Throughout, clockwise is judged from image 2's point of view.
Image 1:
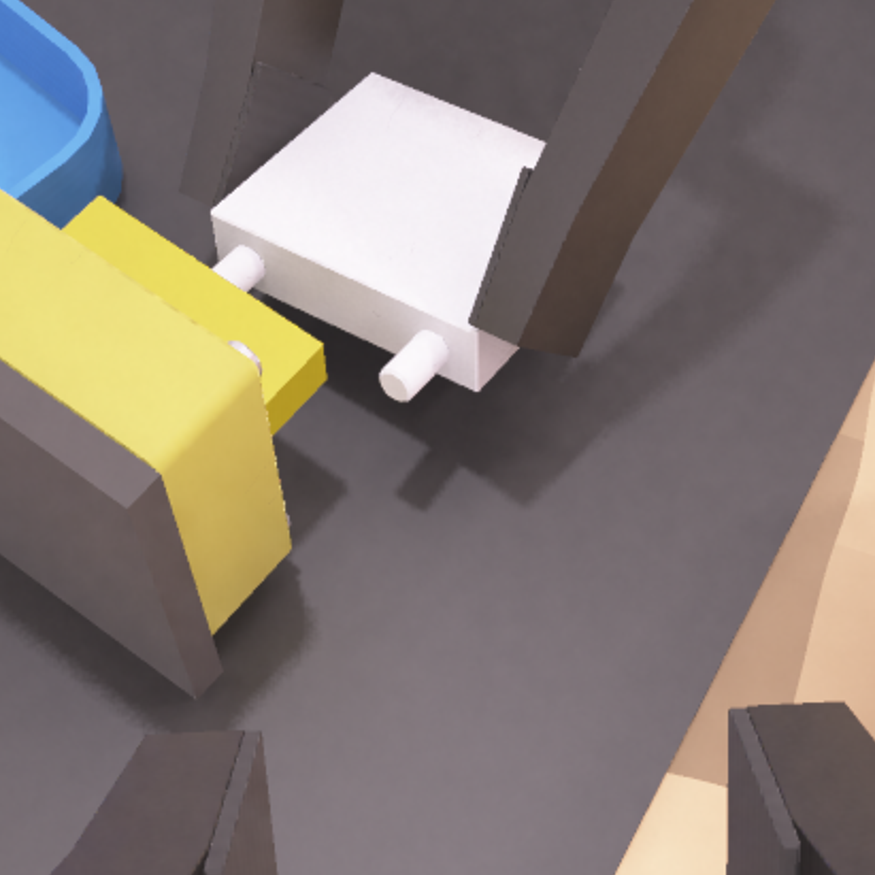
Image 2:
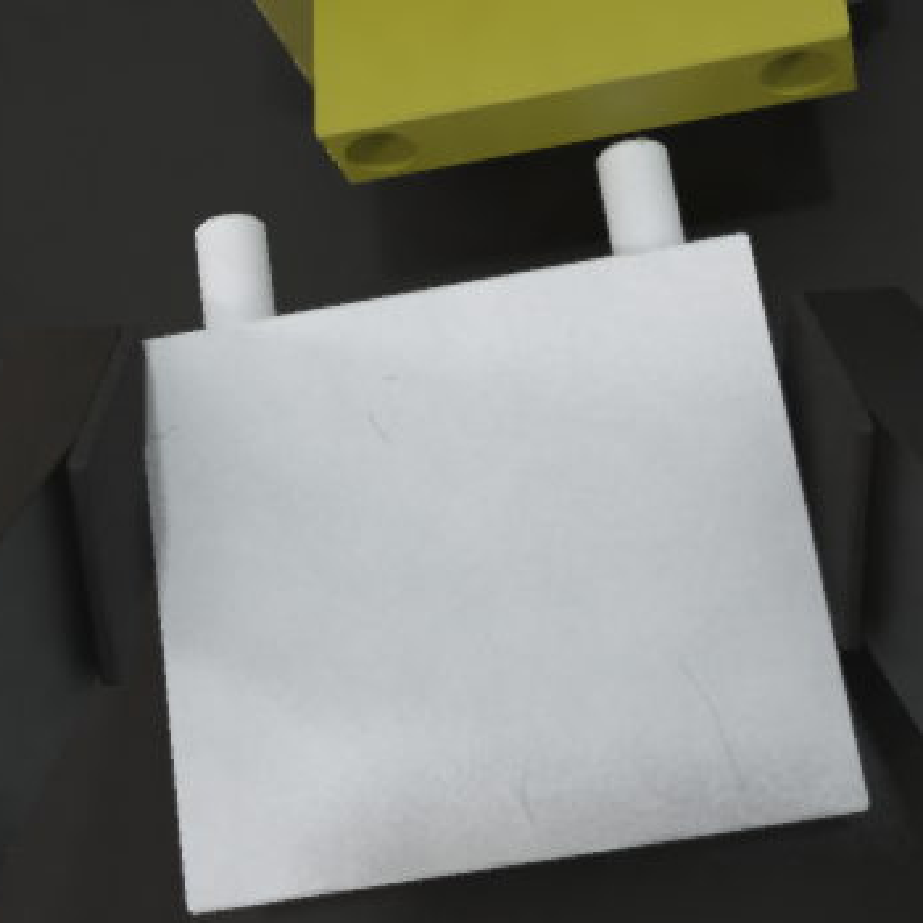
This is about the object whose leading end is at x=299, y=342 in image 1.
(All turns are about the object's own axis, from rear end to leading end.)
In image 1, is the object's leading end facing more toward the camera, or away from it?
Toward
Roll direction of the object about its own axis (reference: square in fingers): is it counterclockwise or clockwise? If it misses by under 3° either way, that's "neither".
Counterclockwise
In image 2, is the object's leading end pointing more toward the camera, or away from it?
Away
